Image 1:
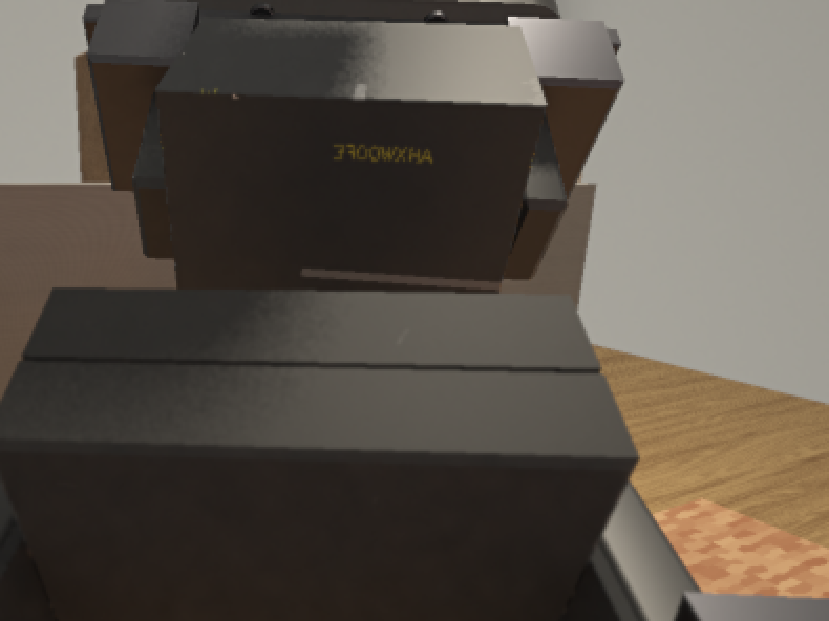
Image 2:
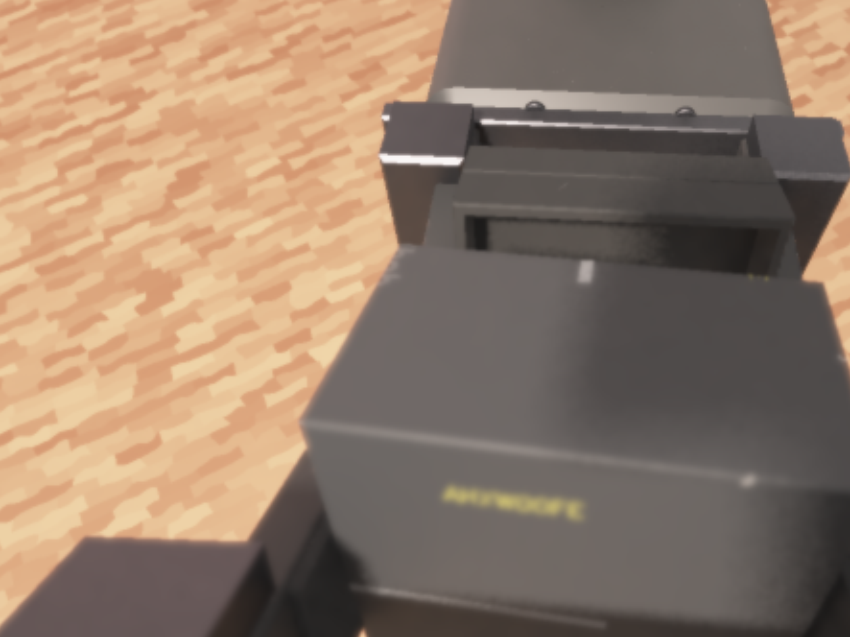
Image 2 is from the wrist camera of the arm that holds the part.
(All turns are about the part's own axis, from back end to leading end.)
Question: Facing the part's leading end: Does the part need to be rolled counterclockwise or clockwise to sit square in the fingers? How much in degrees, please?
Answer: Clockwise, 3°

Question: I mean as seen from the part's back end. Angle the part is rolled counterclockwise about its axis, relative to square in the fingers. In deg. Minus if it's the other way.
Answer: -3

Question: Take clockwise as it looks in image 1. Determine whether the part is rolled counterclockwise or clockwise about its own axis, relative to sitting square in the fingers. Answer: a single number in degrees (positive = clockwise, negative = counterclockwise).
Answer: -3

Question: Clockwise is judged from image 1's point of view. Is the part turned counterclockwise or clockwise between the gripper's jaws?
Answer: Counterclockwise

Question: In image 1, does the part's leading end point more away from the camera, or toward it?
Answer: Toward
